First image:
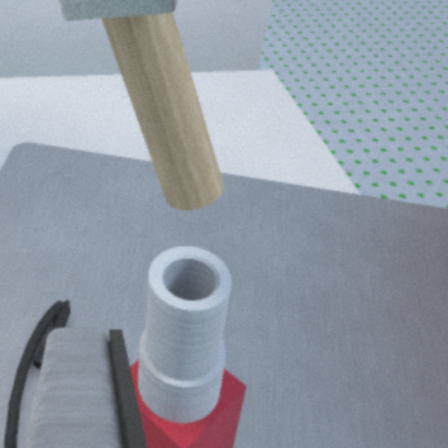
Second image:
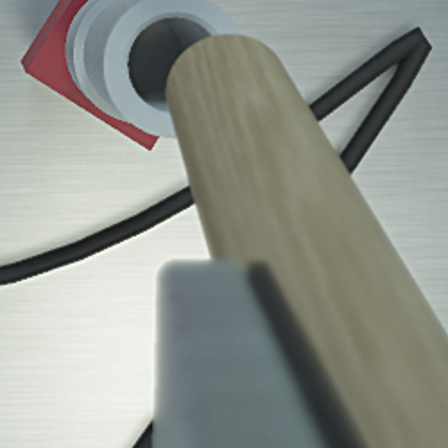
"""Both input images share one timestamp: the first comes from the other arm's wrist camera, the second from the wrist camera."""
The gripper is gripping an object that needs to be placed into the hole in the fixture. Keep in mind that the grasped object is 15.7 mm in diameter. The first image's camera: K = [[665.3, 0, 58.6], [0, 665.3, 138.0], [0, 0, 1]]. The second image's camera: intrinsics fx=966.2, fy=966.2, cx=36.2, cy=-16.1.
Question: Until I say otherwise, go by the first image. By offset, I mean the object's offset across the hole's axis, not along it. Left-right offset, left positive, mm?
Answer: 1.1 mm
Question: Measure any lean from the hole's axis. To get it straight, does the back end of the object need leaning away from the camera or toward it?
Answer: Toward the camera
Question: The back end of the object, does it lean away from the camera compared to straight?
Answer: Yes
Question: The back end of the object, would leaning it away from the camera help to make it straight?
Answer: No
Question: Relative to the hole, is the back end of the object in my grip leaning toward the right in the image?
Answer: No
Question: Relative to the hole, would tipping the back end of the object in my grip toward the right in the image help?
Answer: Yes
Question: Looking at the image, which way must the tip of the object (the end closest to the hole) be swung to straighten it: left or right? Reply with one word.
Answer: left
